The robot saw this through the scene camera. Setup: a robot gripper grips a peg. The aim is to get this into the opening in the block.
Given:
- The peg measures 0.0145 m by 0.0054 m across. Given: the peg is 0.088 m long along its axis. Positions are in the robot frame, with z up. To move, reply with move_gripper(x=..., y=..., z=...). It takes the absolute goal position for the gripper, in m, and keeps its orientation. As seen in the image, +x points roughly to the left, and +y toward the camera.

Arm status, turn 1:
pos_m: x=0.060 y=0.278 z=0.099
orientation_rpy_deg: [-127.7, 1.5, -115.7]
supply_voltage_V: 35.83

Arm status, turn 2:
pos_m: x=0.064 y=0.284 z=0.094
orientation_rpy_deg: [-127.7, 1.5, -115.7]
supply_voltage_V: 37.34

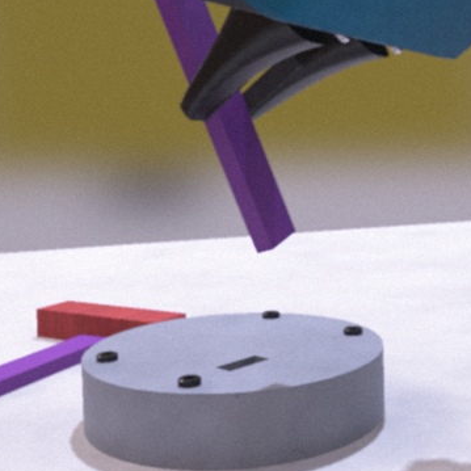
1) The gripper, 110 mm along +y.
move_gripper(x=0.064, y=0.394, z=0.094)
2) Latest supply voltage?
37.34 V
